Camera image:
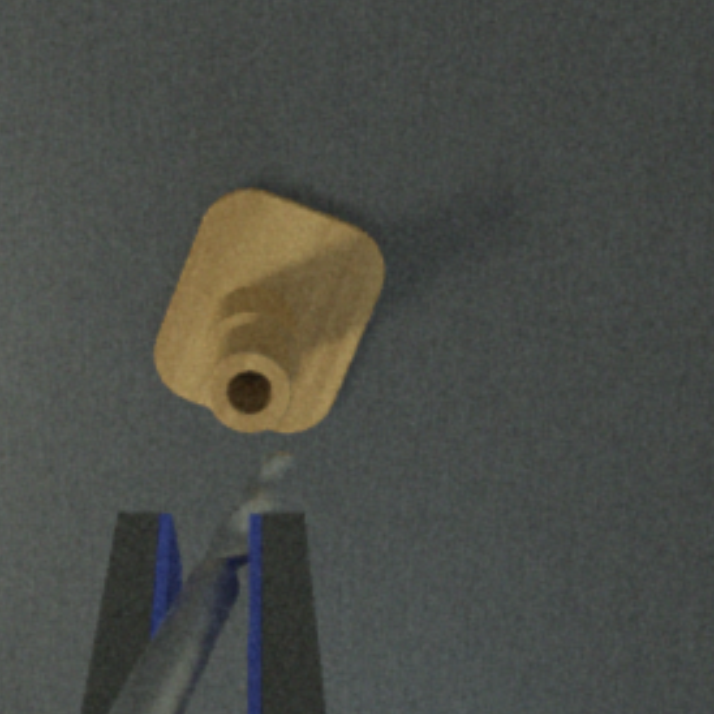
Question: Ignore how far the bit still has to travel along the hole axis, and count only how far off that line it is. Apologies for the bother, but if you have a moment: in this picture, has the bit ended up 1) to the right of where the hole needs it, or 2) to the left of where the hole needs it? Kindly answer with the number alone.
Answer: 1
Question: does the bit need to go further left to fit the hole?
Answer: yes
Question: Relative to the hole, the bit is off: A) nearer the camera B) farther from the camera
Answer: B
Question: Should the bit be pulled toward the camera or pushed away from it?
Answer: pulled
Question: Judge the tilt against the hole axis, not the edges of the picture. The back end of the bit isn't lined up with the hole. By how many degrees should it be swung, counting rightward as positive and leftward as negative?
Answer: +13°
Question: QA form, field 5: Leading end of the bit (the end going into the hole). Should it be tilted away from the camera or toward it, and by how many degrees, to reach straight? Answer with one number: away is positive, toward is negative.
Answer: -3°
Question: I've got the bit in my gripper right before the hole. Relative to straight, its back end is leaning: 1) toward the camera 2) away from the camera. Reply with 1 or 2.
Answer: 1
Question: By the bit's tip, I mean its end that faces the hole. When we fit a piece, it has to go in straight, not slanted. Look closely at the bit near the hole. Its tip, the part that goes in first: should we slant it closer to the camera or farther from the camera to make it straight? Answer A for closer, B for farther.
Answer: A
